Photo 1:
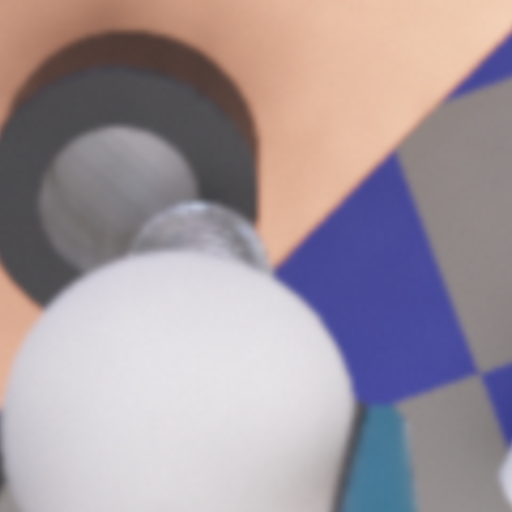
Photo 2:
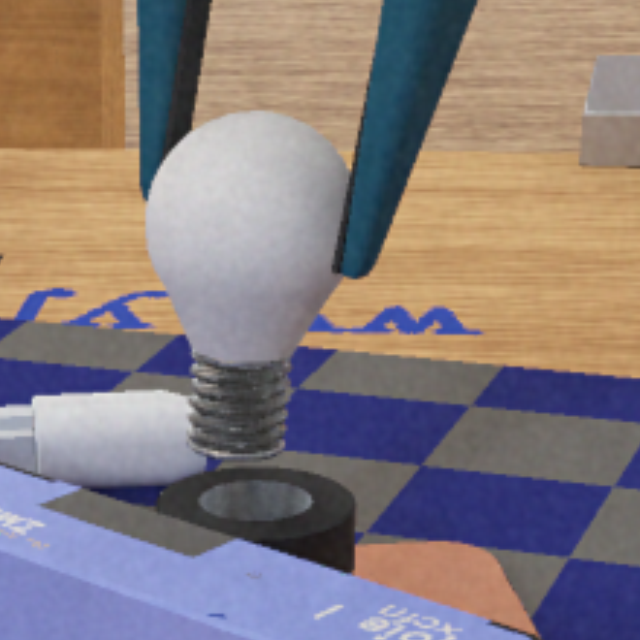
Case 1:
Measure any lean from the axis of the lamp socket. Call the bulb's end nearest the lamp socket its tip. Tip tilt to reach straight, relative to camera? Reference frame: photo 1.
4° away from the camera.

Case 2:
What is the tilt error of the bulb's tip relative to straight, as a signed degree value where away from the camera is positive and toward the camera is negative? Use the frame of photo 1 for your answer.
-4°

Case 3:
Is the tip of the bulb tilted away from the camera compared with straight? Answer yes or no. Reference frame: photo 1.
no

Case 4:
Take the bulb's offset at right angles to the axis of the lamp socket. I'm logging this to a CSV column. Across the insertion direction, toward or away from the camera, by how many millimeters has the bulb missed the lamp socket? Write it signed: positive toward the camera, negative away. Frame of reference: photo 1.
-3.5

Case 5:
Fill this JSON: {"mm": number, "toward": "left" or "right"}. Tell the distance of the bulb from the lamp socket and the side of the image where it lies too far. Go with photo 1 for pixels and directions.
{"mm": 8.4, "toward": "right"}
